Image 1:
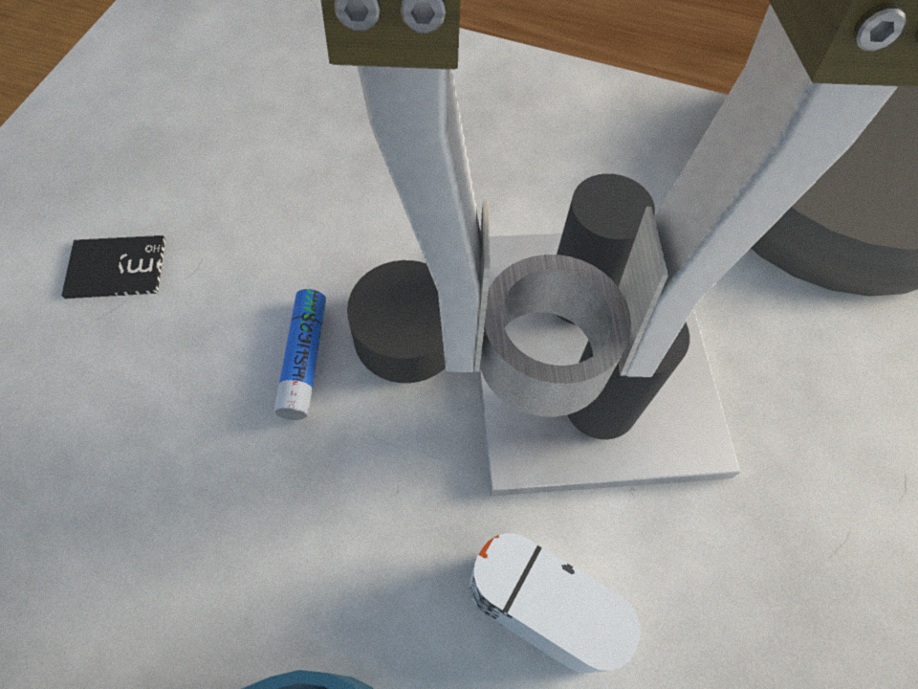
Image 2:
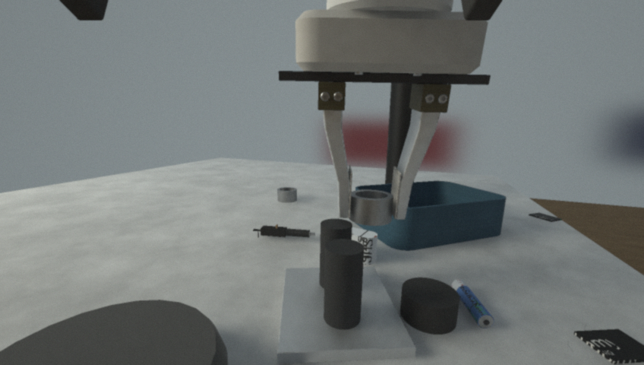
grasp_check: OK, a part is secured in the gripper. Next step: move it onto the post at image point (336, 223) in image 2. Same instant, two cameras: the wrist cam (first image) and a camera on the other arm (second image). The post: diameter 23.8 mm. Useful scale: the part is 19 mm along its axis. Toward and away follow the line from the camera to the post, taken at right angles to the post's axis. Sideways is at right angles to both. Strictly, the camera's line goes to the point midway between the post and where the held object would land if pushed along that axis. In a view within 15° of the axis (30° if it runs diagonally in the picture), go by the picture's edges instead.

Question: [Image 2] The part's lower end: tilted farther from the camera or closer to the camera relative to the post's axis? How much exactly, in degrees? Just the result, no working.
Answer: 0°

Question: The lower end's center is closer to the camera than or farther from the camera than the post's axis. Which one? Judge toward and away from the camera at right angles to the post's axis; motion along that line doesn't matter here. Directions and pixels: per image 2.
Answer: farther

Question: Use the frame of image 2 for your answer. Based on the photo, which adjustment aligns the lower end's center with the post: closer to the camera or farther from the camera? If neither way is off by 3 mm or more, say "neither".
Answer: closer
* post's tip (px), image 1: (643, 331)
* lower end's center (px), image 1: (544, 354)
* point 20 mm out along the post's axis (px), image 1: (668, 289)
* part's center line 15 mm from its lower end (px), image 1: (553, 325)
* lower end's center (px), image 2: (369, 218)
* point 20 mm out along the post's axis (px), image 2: (337, 197)
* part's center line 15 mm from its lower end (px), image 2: (370, 199)
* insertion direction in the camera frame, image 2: [-0.02, 0.98, 0.20]
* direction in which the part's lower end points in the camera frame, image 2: [-0.02, 0.98, 0.20]
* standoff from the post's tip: 1.7 mm
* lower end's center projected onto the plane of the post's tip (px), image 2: (369, 220)
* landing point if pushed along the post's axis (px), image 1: (543, 358)
